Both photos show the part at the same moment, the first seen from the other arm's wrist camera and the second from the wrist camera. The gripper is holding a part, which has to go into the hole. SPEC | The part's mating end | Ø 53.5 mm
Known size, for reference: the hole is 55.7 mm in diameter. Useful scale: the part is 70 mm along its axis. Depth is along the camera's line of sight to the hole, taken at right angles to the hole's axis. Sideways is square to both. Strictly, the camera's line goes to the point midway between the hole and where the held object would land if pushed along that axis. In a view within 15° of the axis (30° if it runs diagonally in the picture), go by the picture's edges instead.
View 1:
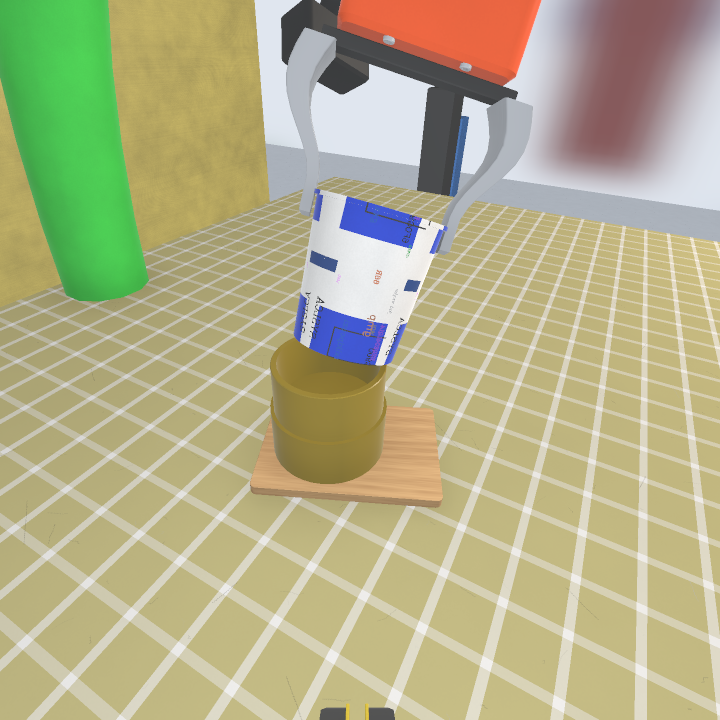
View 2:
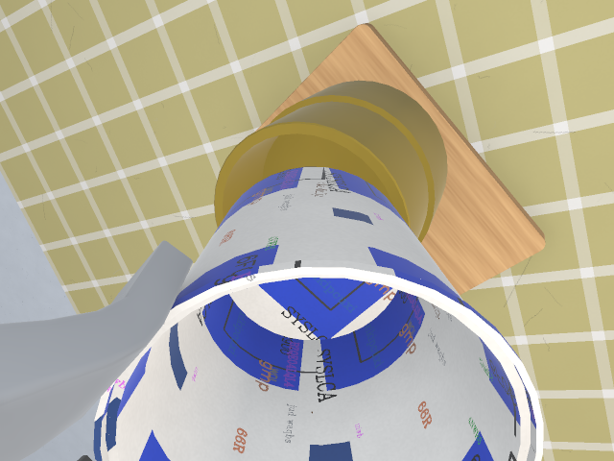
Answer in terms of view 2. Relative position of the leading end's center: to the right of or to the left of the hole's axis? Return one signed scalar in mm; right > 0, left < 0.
8
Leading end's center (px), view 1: (343, 344)
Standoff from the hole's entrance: 10 mm
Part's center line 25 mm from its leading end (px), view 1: (356, 299)
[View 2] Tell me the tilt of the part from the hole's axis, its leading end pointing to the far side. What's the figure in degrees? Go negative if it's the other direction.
16
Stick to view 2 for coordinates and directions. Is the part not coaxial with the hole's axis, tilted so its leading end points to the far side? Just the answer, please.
Yes
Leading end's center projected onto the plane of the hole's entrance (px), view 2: (324, 244)
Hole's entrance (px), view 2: (305, 227)
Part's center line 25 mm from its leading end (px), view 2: (314, 306)
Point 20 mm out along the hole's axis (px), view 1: (328, 329)
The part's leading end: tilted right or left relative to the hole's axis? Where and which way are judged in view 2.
Left
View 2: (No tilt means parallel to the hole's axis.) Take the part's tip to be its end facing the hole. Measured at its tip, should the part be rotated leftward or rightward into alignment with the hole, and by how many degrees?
Rightward, 15°
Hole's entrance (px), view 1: (328, 360)
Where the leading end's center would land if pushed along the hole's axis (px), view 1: (343, 360)
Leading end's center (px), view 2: (312, 260)
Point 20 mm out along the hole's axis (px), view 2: (276, 257)
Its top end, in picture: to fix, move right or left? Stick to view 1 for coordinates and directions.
left
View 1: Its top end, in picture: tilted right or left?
right
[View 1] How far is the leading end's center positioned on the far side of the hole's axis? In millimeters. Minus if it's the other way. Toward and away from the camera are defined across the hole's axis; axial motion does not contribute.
0
